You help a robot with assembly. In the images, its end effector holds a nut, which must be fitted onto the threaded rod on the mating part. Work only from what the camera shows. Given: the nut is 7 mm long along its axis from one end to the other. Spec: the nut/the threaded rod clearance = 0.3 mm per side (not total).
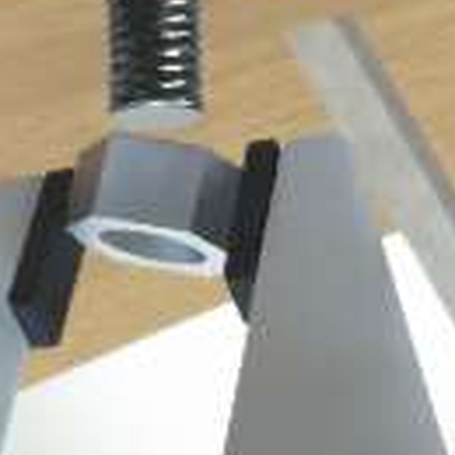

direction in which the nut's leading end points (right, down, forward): [0.22, -0.94, 0.25]
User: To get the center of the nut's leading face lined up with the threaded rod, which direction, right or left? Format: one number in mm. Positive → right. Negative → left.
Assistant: -1
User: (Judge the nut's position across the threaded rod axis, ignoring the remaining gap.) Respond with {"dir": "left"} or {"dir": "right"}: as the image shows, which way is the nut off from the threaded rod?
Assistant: {"dir": "right"}
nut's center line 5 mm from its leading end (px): (157, 225)
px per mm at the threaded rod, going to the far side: 3.2
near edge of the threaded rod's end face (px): (155, 105)
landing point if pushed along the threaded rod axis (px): (169, 114)
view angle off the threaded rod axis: 75 degrees
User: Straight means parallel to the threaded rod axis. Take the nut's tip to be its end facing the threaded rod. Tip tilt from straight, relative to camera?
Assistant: 3° away from the camera.
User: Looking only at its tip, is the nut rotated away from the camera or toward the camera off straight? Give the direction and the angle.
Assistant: Away from the camera, 3°
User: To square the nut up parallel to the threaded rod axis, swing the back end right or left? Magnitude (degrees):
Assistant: right, 14 degrees
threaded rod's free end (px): (156, 117)
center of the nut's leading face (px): (170, 164)
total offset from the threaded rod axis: 1 mm
